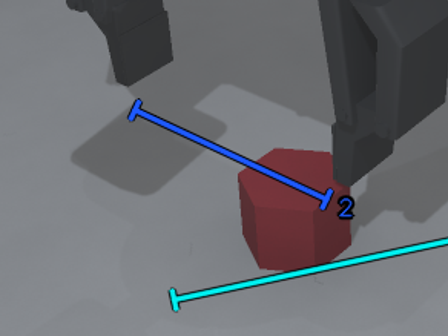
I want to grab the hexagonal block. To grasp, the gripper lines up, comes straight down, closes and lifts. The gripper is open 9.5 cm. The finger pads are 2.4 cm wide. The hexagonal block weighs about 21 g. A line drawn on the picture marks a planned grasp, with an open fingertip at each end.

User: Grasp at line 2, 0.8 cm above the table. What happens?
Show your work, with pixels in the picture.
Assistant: Open fingertips: [135, 110] and [326, 199]
Way in: a finger hits the hexagonal block at [331, 154].
Answer: A finger hits the hexagonal block on the way in.
